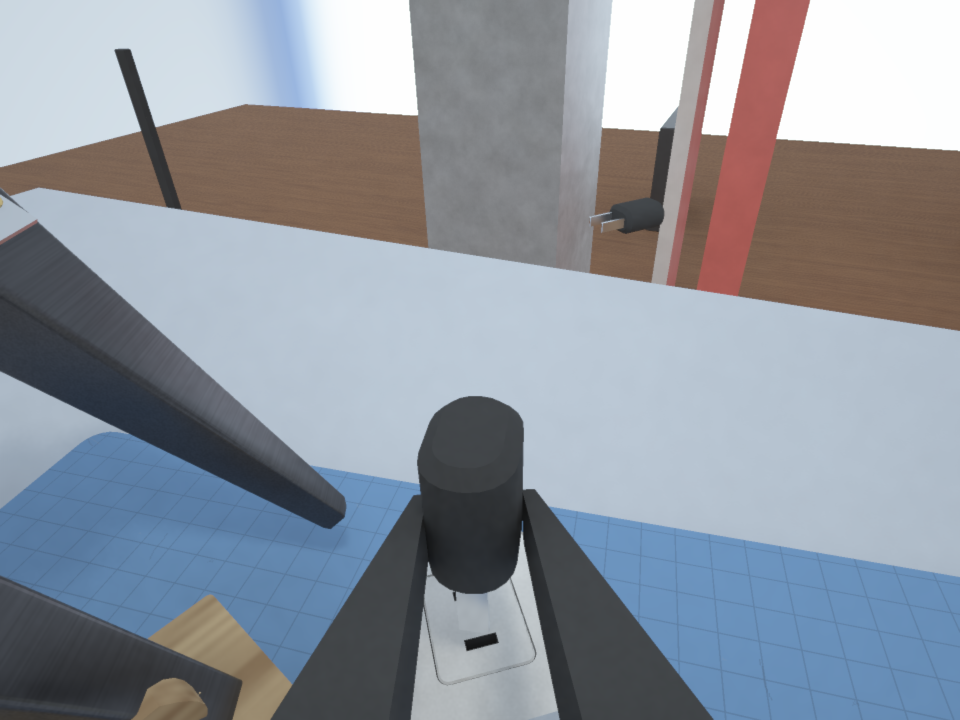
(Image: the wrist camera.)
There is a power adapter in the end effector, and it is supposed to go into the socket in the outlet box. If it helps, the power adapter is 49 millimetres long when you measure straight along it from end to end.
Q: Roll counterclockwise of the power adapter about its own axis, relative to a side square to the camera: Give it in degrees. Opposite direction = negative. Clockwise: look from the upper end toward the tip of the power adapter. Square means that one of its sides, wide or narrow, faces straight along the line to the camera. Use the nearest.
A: -12
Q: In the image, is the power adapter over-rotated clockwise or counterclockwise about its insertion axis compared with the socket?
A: clockwise
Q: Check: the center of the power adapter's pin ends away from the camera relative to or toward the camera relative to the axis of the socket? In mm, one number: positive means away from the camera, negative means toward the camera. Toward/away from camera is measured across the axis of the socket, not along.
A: -3.6
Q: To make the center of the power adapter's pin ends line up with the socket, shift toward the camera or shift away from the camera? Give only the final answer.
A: Away
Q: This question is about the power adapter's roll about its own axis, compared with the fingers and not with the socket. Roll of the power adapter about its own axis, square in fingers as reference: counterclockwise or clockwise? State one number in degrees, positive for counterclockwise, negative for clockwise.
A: -12
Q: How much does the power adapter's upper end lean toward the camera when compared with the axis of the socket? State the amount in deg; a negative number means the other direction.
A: 0
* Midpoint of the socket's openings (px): [474, 616]
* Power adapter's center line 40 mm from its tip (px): [473, 468]
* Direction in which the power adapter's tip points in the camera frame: [0.03, 0.83, 0.56]
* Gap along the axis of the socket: 10.9 mm
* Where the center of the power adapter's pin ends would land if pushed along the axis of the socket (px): [480, 630]
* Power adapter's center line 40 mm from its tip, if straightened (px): [473, 468]
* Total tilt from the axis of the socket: 0°
